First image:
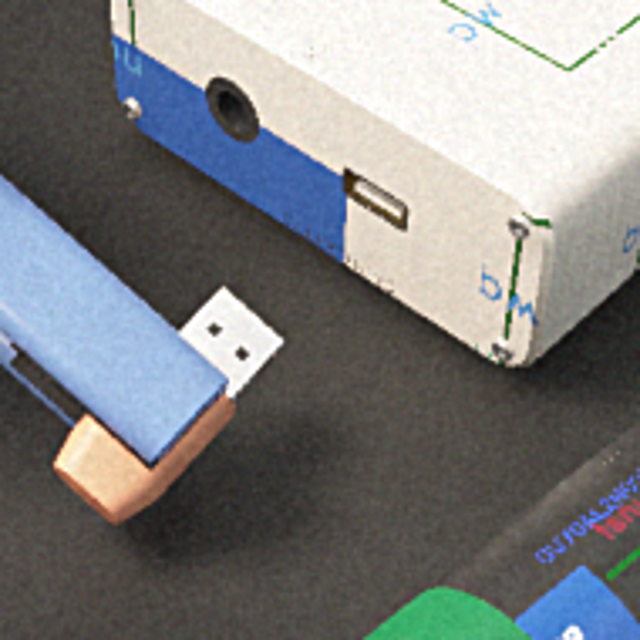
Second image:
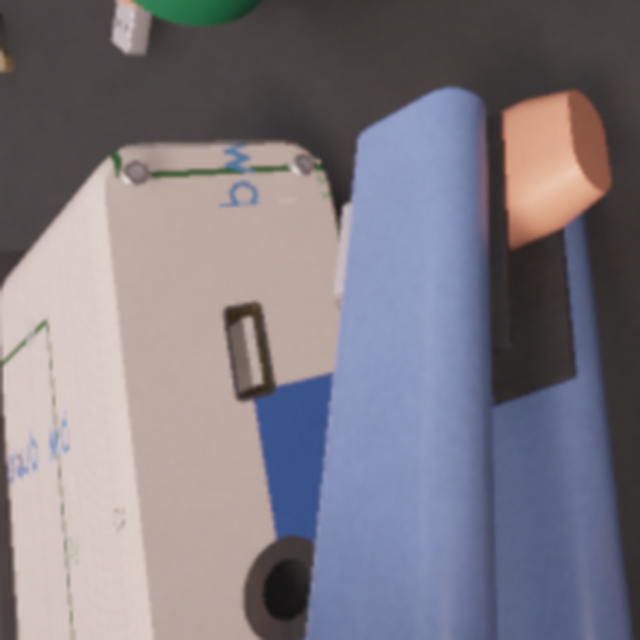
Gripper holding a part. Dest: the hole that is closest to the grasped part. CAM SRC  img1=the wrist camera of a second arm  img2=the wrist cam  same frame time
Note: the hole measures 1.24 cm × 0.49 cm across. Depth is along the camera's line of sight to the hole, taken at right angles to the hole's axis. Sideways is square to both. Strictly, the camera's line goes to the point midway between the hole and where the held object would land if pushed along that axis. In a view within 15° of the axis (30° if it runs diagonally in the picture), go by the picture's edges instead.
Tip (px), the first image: (252, 318)
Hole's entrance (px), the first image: (375, 199)
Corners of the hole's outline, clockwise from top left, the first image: (346, 169), (405, 206), (404, 229), (345, 192)
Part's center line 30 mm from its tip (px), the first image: (112, 467)
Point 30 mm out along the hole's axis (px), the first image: (242, 298)
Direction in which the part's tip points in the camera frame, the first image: [0.63, -0.69, 0.36]
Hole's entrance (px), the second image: (249, 350)
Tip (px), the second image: (351, 255)
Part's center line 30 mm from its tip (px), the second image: (547, 159)
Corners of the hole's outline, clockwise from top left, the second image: (226, 310), (257, 305), (272, 390), (239, 398)
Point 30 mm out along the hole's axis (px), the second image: (351, 292)
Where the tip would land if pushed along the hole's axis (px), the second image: (242, 322)
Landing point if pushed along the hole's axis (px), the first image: (394, 210)
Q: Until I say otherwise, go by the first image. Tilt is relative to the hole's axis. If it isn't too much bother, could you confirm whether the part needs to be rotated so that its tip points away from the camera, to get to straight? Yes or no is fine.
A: Yes
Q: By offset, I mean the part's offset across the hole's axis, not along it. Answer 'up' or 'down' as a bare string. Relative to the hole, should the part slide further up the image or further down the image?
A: up
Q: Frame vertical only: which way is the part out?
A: Toward the bottom
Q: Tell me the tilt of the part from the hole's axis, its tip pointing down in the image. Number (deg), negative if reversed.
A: -9
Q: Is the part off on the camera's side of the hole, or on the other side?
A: the camera's side
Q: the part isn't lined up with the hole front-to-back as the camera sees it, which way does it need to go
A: back, away from the camera
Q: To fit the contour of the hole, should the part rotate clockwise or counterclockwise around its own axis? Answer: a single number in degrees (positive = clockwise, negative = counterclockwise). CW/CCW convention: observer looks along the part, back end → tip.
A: -24
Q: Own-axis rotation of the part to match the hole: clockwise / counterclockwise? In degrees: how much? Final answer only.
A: Counterclockwise, 24°
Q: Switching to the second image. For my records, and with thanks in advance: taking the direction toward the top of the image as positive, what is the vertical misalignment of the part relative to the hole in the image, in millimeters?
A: +4 mm
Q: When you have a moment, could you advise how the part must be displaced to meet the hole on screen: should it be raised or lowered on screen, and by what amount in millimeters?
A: Lowered, 4 mm
